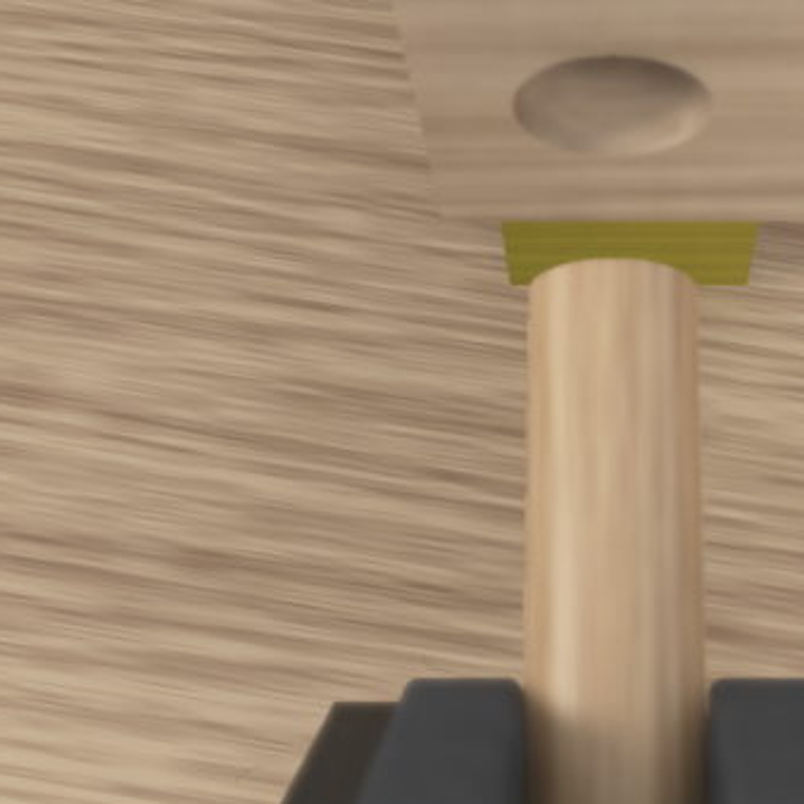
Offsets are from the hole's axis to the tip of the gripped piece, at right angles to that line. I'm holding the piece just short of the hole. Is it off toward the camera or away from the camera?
It's off toward the camera.
